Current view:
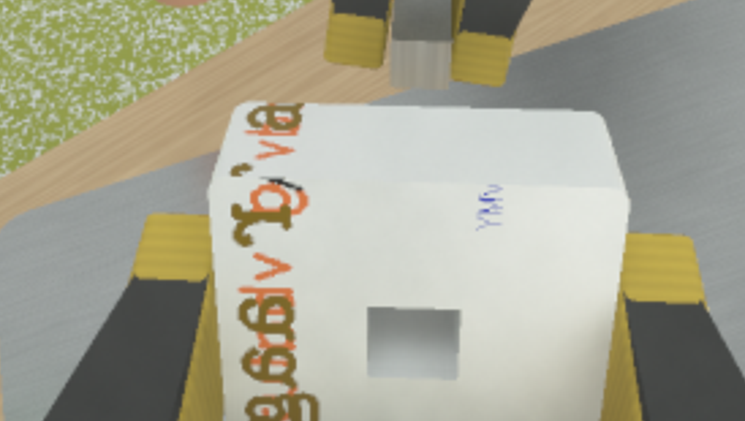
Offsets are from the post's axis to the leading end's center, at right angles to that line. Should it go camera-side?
Yes.
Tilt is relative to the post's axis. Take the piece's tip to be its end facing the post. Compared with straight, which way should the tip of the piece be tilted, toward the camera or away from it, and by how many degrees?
Toward the camera, 9°
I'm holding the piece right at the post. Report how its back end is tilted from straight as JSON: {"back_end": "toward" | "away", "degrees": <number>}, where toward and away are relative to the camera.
{"back_end": "toward", "degrees": 9}
